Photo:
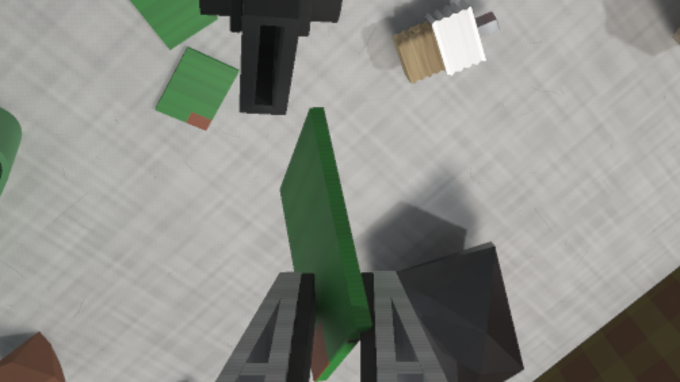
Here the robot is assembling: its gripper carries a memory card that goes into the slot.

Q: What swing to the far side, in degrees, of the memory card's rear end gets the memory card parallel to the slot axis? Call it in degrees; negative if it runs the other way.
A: 6

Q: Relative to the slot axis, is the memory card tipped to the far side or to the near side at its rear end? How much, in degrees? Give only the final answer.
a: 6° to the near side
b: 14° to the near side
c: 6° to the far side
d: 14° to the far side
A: a

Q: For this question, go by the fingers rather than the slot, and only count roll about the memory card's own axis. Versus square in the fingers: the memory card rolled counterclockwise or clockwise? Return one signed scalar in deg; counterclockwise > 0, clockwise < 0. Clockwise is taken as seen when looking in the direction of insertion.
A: -16

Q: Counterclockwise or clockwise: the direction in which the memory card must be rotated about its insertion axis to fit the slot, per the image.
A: counterclockwise

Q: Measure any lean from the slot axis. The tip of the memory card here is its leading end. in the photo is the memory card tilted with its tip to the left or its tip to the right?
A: left

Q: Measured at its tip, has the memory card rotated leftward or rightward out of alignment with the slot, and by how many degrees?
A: Leftward, 10°

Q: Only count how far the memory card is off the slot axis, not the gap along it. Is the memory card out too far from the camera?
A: Yes

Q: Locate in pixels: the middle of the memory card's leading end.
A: [299, 150]

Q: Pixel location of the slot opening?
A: [266, 71]

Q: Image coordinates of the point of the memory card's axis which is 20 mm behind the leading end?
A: [323, 272]

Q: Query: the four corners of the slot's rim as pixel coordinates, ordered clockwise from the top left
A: [260, 26], [281, 28], [271, 108], [254, 107]

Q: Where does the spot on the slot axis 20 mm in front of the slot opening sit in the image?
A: [262, 191]

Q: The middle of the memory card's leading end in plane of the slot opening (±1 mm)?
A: no

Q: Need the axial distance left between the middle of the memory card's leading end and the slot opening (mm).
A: 12.3

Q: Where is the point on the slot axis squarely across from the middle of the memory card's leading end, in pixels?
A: [263, 143]

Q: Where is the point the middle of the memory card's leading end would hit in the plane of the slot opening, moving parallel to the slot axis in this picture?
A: [300, 80]
